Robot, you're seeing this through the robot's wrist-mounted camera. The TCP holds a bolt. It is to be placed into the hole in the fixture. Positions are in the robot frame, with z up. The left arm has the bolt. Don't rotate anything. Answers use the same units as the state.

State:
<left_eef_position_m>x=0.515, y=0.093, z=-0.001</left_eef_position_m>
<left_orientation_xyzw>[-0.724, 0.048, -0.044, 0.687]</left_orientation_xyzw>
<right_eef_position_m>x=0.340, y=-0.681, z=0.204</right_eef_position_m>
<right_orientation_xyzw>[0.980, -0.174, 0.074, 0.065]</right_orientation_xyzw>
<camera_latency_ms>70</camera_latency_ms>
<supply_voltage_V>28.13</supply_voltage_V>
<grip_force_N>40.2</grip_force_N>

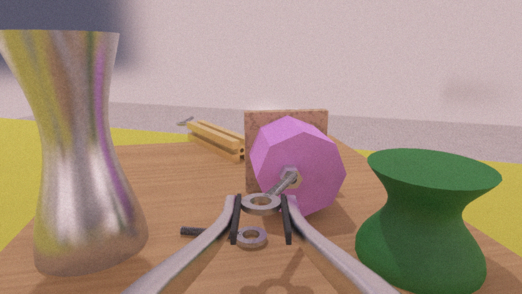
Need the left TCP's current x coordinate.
0.515 m
